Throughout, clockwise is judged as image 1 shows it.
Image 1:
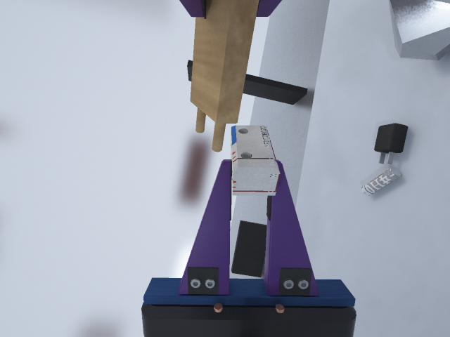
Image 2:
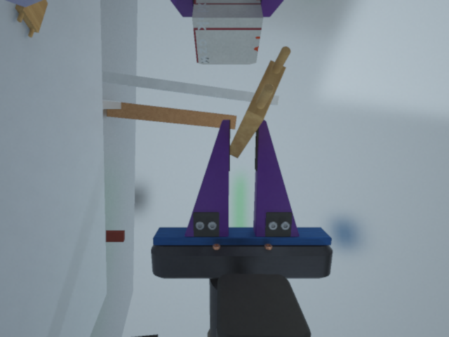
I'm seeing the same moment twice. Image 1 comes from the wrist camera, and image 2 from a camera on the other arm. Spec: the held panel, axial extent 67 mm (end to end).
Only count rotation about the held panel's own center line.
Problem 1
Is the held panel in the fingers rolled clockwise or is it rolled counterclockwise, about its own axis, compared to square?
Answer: Counterclockwise
